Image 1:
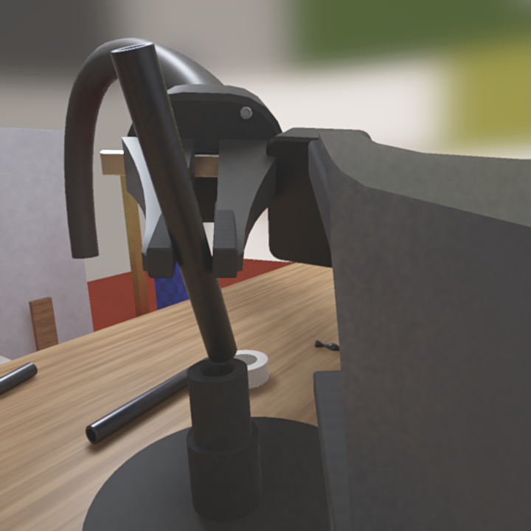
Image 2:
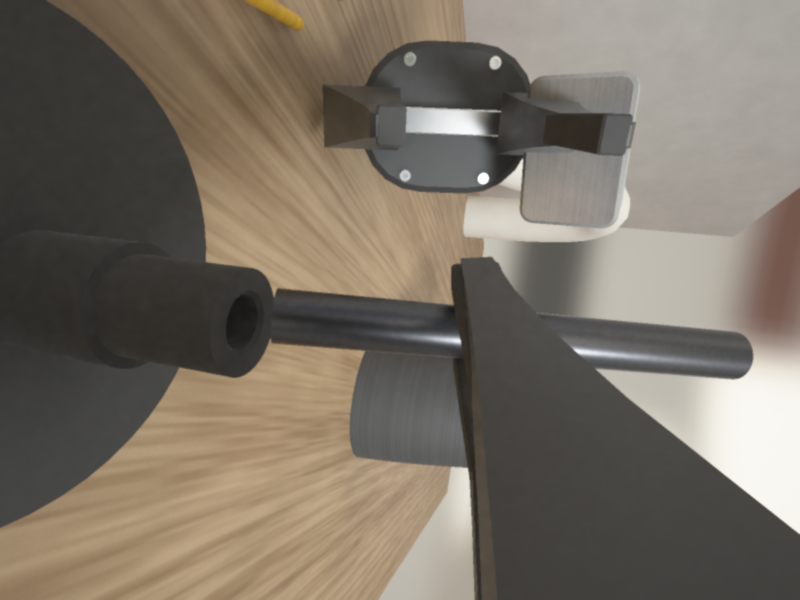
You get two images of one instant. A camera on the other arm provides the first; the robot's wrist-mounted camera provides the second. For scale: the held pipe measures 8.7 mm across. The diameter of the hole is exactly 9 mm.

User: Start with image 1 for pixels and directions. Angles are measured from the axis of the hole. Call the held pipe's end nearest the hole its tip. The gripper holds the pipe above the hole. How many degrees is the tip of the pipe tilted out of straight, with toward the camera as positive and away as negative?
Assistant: -20°

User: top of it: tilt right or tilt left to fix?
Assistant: right

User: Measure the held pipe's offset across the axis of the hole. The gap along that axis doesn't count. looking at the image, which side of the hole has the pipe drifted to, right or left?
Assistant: right

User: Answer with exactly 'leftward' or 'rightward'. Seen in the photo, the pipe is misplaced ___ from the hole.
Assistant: rightward

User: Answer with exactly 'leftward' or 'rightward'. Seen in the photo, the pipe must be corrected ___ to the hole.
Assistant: leftward
